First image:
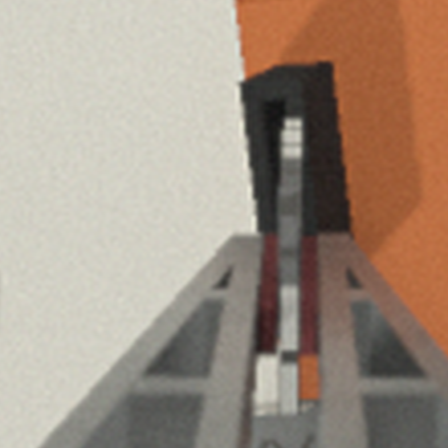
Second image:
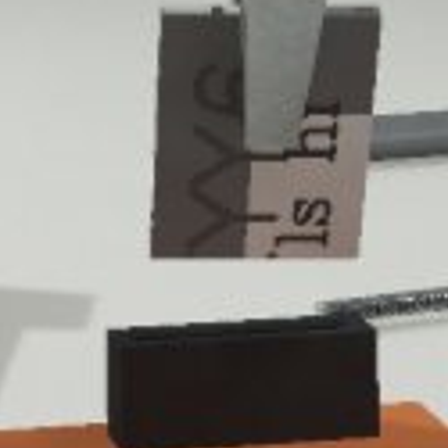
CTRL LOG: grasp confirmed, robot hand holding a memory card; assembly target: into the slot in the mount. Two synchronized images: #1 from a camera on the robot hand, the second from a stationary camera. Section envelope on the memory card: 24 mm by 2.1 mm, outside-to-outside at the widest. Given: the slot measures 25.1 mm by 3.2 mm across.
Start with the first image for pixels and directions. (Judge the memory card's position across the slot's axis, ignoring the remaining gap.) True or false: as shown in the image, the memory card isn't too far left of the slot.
True
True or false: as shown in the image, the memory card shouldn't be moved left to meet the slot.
False
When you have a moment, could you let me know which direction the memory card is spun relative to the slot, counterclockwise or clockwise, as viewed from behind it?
Clockwise
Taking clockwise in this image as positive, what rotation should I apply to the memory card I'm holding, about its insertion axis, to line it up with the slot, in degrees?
-8°
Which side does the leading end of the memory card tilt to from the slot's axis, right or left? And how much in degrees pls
20° left
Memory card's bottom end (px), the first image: [292, 213]
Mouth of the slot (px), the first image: [283, 193]
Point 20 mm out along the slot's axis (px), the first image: [222, 239]
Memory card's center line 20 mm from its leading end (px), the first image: [290, 264]
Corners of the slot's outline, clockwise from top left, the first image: [260, 102], [282, 101], [305, 284], [283, 284]
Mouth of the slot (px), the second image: [241, 329]
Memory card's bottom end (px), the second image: [253, 255]
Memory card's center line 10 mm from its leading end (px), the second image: [258, 181]
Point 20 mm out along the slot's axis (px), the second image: [239, 162]
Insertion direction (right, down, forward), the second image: [0.02, 0.99, 0.15]
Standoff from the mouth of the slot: 10.1 mm
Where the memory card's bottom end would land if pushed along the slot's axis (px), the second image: [254, 341]
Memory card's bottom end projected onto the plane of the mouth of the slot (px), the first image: [319, 191]
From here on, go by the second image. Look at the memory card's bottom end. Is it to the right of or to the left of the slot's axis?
Right
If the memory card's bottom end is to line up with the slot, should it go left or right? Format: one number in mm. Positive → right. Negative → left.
-1.5
